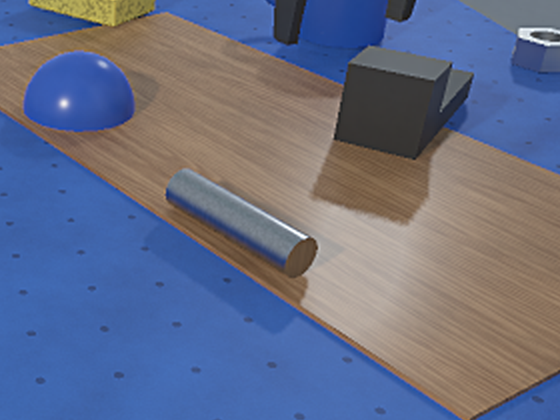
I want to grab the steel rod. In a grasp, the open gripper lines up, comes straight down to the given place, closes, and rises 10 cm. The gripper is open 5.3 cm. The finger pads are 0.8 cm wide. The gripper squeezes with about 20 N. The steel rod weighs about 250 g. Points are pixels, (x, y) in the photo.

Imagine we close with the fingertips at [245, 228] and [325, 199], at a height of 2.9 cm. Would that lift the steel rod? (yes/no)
no
